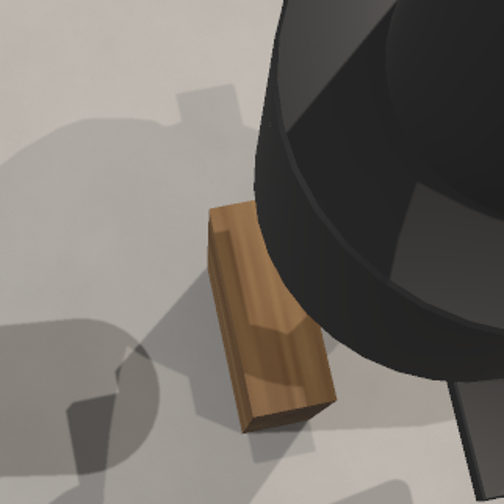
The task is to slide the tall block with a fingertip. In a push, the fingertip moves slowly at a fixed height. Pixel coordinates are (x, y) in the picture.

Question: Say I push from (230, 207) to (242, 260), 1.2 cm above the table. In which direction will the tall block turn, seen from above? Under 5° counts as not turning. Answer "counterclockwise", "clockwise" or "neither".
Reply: neither
